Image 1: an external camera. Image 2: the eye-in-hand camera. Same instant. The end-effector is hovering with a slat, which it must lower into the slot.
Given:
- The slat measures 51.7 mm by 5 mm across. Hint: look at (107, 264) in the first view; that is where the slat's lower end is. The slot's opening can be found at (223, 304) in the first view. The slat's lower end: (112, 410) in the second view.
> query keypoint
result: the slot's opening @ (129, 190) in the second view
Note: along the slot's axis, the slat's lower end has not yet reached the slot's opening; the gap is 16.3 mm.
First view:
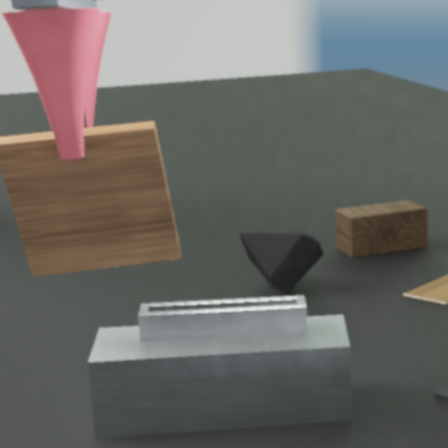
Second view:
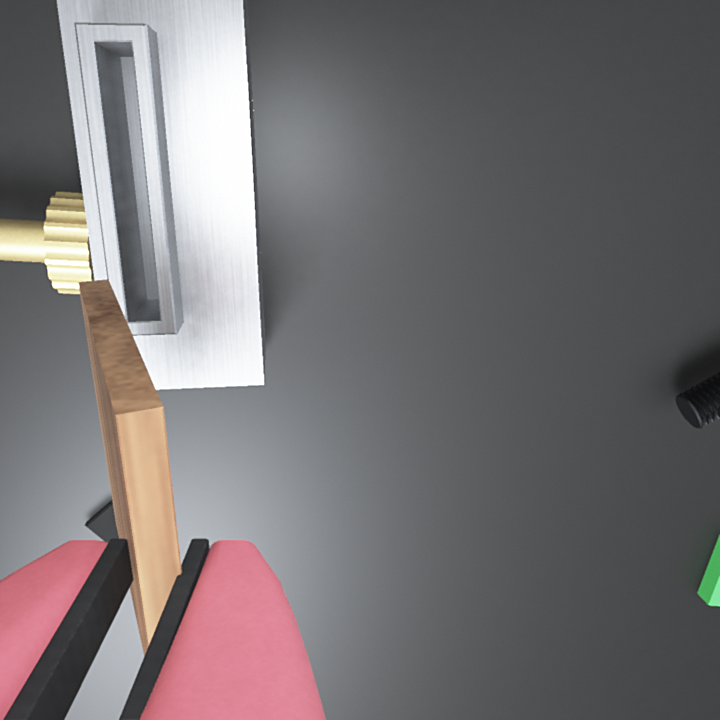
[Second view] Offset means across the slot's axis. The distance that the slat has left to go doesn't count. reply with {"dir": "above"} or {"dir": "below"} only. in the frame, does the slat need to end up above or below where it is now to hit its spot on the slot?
{"dir": "above"}

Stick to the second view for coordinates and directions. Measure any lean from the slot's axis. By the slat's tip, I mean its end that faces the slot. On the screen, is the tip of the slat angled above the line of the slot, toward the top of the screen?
Yes
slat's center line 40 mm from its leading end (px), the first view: (84, 169)
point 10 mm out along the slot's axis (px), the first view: (222, 278)
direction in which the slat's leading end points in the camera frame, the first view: [0.01, 0.81, 0.59]
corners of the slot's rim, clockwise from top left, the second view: (93, 41), (131, 41), (160, 321), (127, 322)
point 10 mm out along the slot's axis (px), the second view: (117, 194)
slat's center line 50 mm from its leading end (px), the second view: (157, 574)
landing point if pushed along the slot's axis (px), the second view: (130, 381)
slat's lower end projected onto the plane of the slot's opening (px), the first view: (111, 306)
